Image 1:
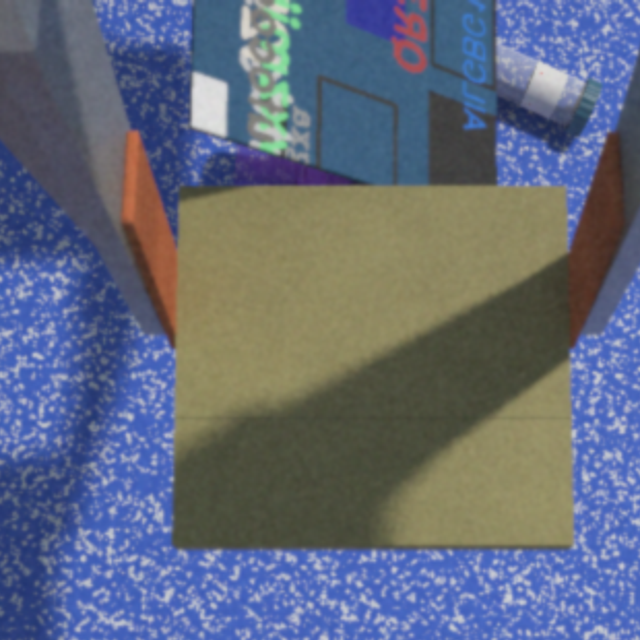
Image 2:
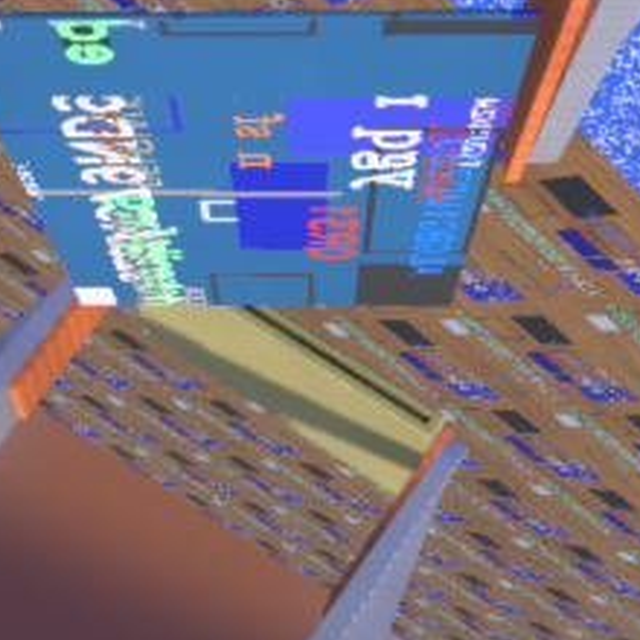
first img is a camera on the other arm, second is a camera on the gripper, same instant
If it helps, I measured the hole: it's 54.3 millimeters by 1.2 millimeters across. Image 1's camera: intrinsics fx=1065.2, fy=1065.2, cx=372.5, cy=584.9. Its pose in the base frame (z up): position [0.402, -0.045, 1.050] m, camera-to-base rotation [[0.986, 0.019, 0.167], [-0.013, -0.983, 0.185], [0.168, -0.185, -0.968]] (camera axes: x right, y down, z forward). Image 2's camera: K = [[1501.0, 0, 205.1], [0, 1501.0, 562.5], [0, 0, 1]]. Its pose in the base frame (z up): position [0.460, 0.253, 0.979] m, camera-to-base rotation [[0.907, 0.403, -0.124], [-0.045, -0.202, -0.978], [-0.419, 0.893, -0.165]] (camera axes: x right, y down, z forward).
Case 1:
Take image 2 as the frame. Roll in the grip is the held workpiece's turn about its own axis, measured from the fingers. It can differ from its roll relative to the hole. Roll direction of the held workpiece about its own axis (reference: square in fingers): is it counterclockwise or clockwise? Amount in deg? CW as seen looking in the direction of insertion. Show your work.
Across its tip, its midline runs from (92, 301) to (441, 303)
Square in the fingers, that would run from (91, 304) to (441, 300)
So it's rolled about 1° clockwise
Final answer: 1 deg clockwise
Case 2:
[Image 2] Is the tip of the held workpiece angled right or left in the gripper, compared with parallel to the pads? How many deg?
3 deg right
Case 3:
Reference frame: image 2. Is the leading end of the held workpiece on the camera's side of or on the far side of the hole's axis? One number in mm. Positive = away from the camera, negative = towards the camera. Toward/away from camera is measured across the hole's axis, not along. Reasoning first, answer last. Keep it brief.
Image 2: tip at (265, 302), hole at (274, 323)
Image 1: tip at (356, 181), hole at (372, 190)
Let g be the gap along the axis, d the offset away from image 2's camera, and s the offset to the right in image 2
s ≈ -1.0 mm
In image 2 it looks 3.2 mm out along the axis: 0.29 g + 0.96 d + 0.01 s = 3.2
In image 1 it looks 1.4 mm out along the axis: 0.89 g - 0.34 d - 0.29 s = 1.4
Solving: g = 2.3 mm, d = 2.7 mm
Final answer: 2.7
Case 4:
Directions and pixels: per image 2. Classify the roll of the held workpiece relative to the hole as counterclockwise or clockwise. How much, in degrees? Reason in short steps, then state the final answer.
Across its tip, its midline runs from (92, 301) to (441, 303)
Matched to the hole, that would run from (122, 211) to (412, 396)
So it's rolled about 33° counterclockwise
Final answer: 33 deg counterclockwise
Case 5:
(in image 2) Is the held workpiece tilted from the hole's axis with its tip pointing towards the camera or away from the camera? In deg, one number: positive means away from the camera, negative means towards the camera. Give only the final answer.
0
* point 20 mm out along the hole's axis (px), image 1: (372, 65)
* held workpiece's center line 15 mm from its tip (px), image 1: (357, 88)
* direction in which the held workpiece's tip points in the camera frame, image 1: [-0.01, 0.99, -0.11]
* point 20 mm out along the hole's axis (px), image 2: (270, 280)
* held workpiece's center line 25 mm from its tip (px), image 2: (259, 244)
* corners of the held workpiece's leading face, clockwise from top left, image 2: (92, 298), (441, 300), (441, 306), (91, 304)
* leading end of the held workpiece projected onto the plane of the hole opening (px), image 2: (265, 307)
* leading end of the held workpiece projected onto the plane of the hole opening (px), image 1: (356, 195)
